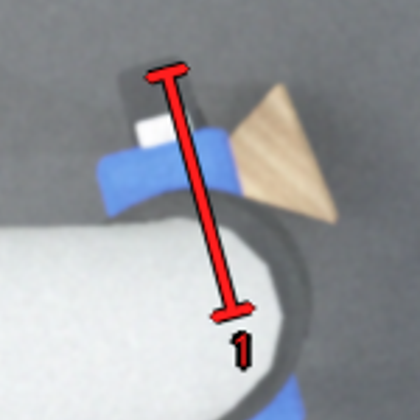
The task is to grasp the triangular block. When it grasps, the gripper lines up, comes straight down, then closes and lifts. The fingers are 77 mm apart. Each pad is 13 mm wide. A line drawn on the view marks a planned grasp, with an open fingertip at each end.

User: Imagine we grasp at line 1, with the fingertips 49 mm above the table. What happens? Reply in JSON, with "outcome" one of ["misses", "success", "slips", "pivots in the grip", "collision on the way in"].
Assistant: {"outcome": "misses"}
